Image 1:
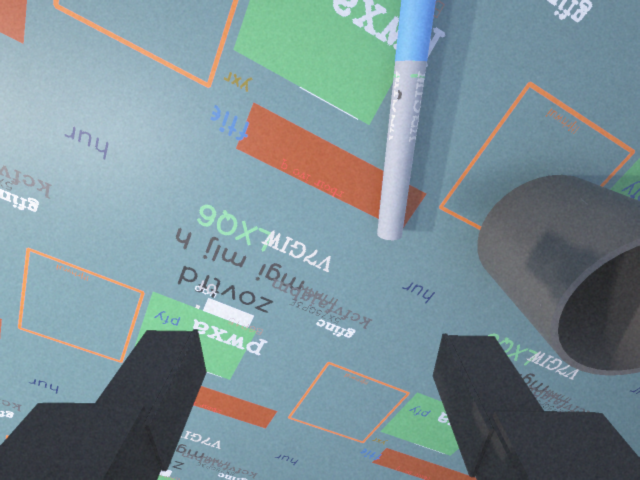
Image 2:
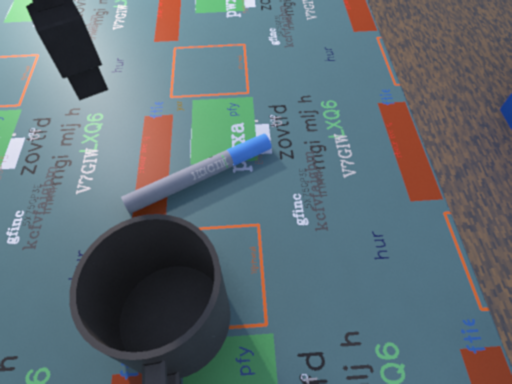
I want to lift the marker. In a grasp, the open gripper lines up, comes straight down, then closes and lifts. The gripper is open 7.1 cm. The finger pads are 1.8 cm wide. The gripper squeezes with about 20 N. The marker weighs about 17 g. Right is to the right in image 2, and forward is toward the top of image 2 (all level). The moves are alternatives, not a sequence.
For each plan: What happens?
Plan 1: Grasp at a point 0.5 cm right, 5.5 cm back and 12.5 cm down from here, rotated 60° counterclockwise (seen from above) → A finger catches its edge, and pushes it aside.
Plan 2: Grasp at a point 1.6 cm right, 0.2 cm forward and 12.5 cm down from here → A finger hits the marker on the way in.
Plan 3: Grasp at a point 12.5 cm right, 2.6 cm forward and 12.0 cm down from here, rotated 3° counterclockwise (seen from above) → It's held firmly, and lifts cleanly.
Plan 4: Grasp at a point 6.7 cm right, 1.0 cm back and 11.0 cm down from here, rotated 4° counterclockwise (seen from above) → The fingers miss it, and close on air.
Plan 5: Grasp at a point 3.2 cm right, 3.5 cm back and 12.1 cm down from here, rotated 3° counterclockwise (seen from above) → It's held firmly, and lifts cleanly.
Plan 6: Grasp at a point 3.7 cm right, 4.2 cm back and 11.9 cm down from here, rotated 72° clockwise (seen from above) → A finger hits the marker on the way in.
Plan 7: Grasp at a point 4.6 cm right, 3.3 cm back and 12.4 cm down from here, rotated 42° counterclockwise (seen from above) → It's held firmly, and lifts cleanly.
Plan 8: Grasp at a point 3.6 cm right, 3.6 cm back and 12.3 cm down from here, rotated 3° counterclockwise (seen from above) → It's held firmly, and lifts cleanly.
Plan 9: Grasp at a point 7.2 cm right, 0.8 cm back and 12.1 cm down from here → It's held firmly, and lifts cleanly.
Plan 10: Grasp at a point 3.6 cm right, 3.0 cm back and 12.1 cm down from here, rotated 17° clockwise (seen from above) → It's held firmly, and lifts cleanly.
